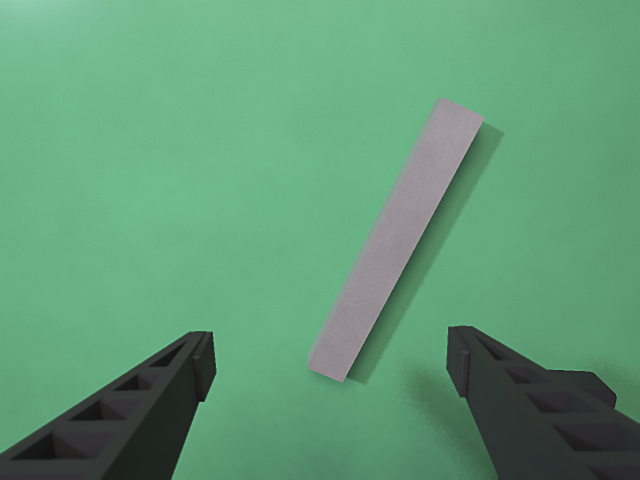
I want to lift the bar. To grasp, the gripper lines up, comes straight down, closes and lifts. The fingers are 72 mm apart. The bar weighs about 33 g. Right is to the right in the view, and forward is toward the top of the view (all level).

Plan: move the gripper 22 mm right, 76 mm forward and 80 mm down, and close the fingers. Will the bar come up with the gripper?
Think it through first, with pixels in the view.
Open fingertips: [296, 104] and [462, 99]
Their height above the table: 7 mm
Way in: a finger hits the bar at [467, 108].
Answer: No.

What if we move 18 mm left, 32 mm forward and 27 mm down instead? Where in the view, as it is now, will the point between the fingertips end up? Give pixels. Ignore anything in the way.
[278, 228]

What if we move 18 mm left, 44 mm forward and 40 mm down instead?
[281, 188]

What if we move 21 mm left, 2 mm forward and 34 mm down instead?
[273, 300]
